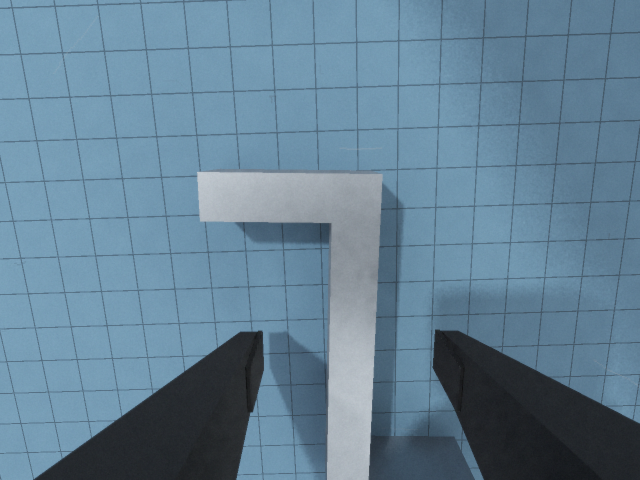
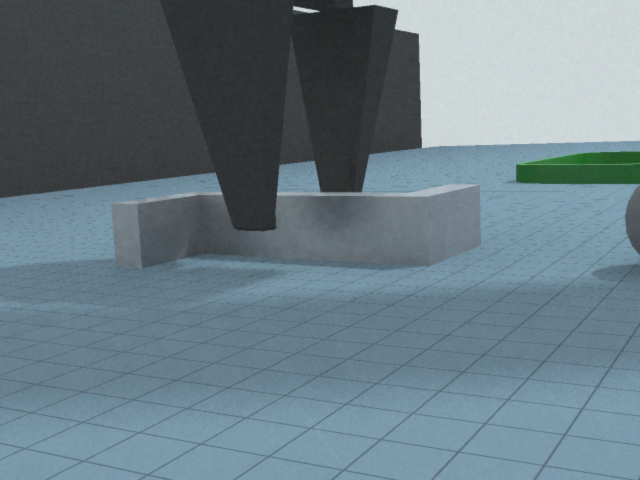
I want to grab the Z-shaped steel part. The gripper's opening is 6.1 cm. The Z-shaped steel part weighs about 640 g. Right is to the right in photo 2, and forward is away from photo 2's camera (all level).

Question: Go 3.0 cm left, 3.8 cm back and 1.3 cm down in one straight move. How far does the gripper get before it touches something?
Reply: About 2.5 cm
